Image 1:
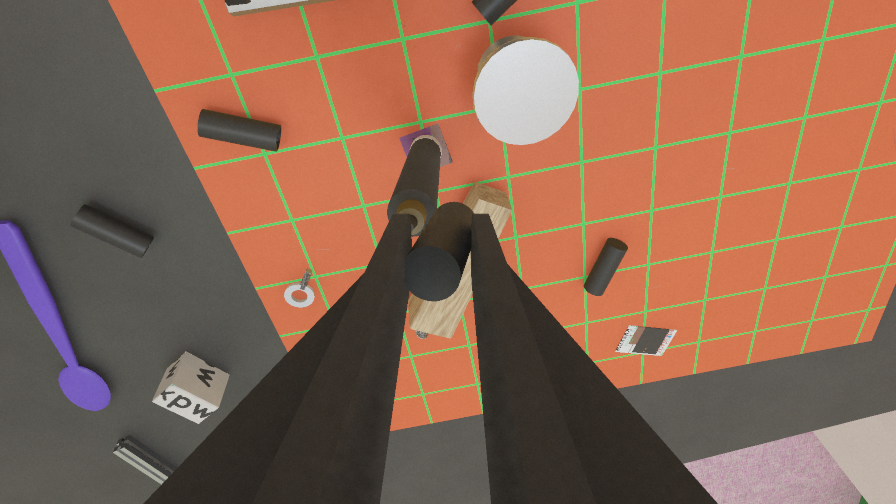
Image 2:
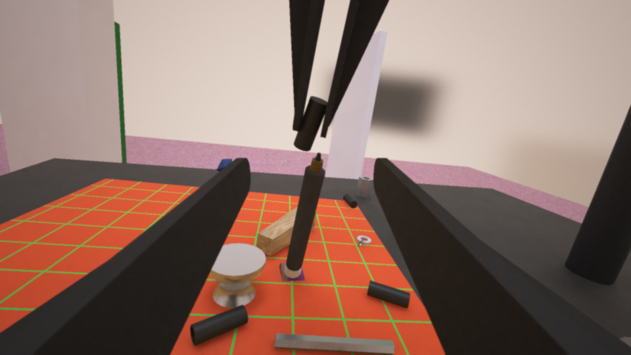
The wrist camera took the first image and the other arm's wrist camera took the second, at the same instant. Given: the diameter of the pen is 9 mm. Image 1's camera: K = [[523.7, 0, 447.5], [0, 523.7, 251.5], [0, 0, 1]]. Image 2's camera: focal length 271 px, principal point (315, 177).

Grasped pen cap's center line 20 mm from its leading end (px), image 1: (442, 250)
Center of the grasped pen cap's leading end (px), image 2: (302, 146)
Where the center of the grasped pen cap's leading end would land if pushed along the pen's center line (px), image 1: (454, 221)

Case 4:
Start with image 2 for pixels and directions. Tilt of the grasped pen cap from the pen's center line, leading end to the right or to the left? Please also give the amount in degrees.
9° left

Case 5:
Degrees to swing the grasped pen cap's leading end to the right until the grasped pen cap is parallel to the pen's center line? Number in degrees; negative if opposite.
9
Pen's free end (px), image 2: (319, 153)
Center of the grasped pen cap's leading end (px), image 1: (454, 224)

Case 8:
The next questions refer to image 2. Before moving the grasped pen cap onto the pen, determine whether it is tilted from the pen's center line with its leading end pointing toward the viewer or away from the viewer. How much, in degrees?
0°

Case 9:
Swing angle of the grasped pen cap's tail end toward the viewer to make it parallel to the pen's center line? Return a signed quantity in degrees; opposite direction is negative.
0
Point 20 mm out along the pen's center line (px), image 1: (402, 253)

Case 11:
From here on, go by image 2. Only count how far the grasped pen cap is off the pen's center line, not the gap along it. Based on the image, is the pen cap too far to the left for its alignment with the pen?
Yes

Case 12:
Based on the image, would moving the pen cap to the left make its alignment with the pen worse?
Yes
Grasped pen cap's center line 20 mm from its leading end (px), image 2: (311, 120)
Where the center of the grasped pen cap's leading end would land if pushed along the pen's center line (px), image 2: (301, 150)
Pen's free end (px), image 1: (408, 227)
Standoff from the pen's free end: 2.6 mm

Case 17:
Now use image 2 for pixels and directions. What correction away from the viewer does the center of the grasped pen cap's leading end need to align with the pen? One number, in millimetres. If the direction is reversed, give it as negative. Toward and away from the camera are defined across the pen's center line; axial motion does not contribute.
1.2

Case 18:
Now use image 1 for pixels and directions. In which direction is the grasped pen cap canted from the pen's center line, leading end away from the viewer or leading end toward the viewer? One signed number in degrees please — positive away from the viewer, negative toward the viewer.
-1
